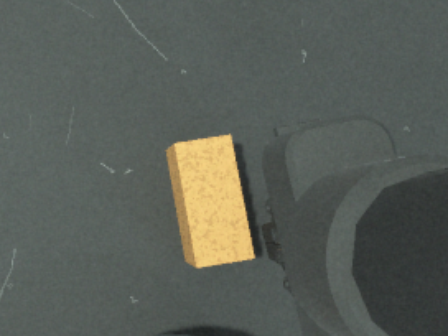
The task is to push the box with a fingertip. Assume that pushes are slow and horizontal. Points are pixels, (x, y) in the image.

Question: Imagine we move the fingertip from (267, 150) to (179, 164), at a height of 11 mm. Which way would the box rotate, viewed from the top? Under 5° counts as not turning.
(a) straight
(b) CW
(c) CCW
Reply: c
